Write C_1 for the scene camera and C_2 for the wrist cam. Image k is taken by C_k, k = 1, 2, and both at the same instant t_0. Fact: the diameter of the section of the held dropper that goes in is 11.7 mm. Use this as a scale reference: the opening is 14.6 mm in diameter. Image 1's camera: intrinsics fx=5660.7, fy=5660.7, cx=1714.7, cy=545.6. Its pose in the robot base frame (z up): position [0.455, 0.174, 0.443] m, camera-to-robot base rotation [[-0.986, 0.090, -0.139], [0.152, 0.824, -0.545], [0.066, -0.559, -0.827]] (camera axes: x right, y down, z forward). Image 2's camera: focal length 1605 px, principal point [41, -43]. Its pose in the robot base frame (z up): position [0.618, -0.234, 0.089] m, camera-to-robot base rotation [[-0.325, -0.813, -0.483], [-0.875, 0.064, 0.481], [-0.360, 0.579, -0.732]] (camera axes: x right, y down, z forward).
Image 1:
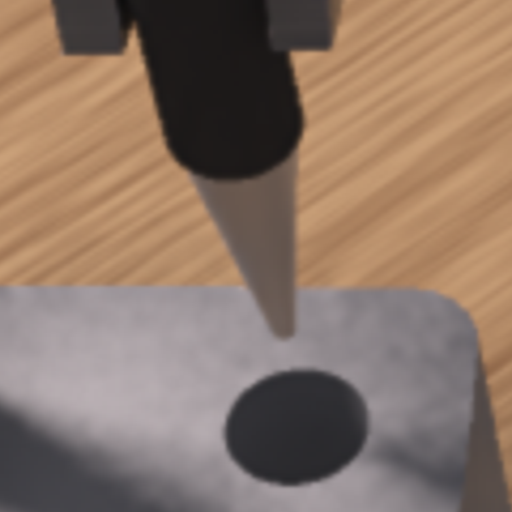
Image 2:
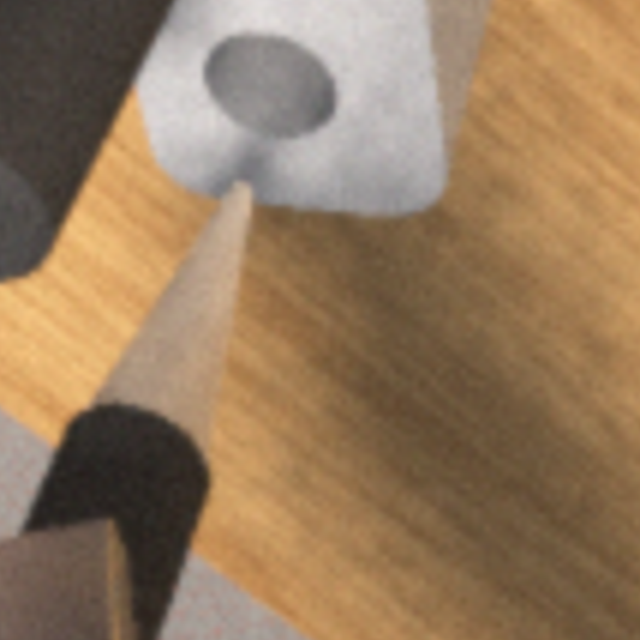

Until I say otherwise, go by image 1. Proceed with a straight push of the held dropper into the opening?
Yes. It's lined up and straight, so push it straight in.
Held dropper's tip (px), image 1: [283, 330]
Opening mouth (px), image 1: [297, 427]
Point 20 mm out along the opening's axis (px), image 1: [268, 310]
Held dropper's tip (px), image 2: [242, 190]
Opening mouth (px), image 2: [269, 86]
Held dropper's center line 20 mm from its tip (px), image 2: [182, 343]
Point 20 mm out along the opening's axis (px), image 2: [217, 218]
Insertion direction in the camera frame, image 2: [0.36, -0.58, 0.73]
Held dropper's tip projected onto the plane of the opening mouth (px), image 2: [280, 92]
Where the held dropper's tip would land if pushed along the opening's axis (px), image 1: [305, 418]
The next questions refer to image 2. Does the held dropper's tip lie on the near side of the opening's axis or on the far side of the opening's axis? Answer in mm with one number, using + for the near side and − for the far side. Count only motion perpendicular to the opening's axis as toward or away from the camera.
-0.2
